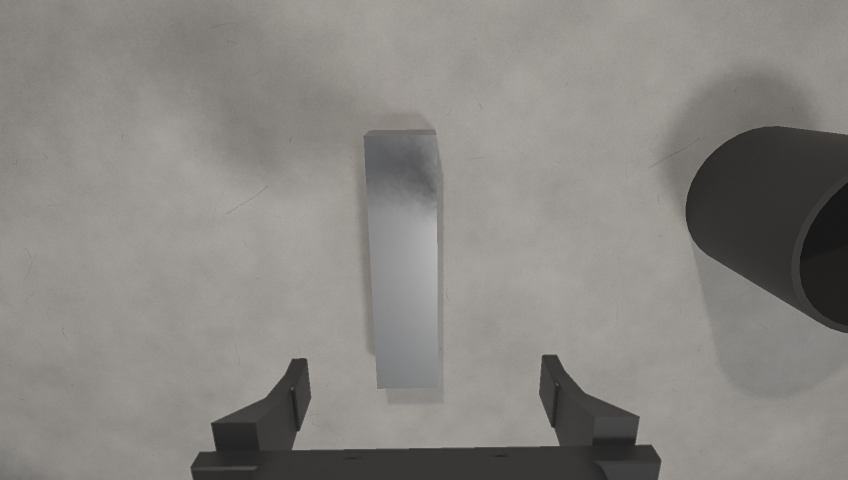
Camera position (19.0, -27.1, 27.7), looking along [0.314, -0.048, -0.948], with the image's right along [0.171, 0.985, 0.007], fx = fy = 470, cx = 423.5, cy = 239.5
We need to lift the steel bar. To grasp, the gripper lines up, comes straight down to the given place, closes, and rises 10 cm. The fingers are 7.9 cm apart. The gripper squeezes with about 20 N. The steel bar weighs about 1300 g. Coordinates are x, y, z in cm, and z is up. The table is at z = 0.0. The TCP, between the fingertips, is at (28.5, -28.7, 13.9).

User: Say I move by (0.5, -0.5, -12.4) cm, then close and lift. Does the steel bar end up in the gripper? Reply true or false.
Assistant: true

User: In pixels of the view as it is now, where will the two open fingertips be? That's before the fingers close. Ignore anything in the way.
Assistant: (349, 263) and (481, 261)

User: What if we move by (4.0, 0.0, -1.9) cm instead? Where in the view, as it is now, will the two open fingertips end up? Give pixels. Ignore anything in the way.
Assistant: (344, 433) and (537, 430)

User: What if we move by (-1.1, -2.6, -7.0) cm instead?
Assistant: (284, 279) and (449, 277)
